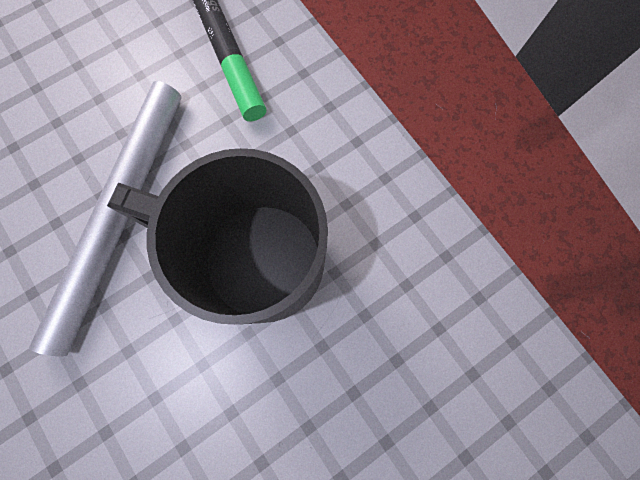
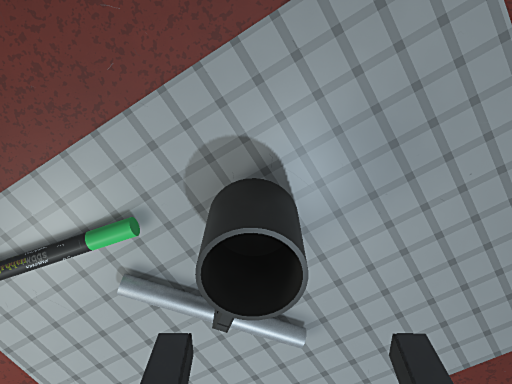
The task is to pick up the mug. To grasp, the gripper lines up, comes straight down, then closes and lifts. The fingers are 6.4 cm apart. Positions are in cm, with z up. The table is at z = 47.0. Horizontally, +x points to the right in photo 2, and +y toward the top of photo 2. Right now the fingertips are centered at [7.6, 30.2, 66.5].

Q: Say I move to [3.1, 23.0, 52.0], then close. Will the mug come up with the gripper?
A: Yes

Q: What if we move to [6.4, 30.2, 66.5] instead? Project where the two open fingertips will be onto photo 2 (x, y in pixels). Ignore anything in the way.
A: [155, 343] and [352, 344]

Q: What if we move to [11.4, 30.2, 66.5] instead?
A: [308, 344] and [507, 345]

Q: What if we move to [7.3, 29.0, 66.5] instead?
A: [185, 369] and [375, 370]

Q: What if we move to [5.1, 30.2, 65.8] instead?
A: [123, 327] and [311, 327]
